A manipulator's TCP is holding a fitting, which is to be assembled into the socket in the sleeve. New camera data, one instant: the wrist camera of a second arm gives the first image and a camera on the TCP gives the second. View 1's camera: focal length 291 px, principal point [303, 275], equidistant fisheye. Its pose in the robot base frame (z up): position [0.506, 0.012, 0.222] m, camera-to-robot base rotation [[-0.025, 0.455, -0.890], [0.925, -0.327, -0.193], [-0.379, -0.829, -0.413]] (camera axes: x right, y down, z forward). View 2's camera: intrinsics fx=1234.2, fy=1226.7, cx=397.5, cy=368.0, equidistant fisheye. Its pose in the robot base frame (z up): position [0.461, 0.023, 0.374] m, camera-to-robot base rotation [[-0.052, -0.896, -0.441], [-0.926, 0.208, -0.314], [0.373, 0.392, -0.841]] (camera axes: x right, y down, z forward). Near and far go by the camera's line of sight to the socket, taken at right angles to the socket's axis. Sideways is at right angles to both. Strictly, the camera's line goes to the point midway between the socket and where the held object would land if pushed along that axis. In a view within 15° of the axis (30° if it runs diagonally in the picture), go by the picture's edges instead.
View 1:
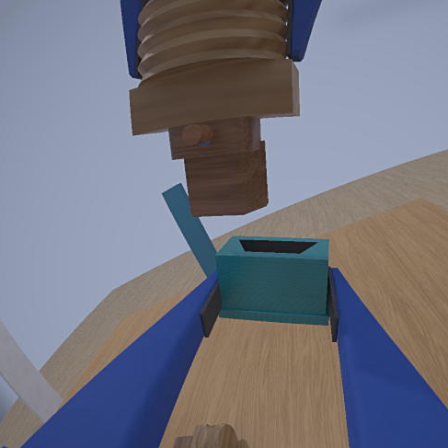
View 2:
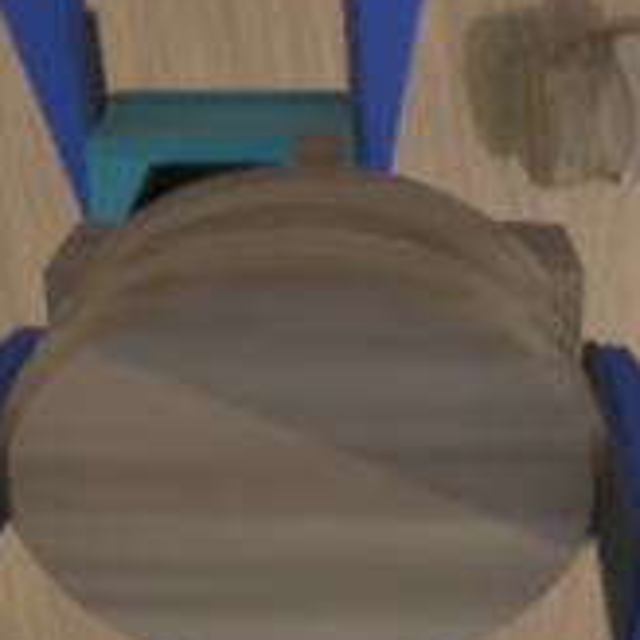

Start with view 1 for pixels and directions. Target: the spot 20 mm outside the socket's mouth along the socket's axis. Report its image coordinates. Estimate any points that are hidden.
[273, 195]
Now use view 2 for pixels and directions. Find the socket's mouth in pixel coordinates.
[216, 199]
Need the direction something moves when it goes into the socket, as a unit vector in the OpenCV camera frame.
[0.02, -0.44, 0.90]
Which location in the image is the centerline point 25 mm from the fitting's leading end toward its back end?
[322, 271]
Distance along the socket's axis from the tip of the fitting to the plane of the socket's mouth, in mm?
14.6 mm
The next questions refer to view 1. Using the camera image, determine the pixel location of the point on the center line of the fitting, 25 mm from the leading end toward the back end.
[216, 145]
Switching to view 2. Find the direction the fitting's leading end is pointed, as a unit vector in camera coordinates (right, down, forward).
[-0.02, -0.42, 0.91]
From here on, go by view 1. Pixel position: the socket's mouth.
[274, 246]
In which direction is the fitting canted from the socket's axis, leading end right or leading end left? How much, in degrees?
2° right
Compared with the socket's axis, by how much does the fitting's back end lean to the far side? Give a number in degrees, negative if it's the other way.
0
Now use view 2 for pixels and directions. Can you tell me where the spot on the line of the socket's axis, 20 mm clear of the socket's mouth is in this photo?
[195, 242]
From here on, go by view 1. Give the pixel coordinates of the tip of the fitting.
[222, 211]
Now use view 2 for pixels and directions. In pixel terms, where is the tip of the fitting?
[328, 212]
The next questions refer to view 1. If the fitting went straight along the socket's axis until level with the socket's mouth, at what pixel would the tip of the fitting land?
[226, 247]
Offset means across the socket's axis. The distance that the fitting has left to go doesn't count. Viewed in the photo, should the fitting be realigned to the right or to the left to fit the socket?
Right
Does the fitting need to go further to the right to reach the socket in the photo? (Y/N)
Y
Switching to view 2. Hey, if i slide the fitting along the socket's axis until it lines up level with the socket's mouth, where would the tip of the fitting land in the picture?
[335, 182]
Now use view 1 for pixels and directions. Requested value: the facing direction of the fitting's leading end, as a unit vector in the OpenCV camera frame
[0.03, 0.88, 0.47]
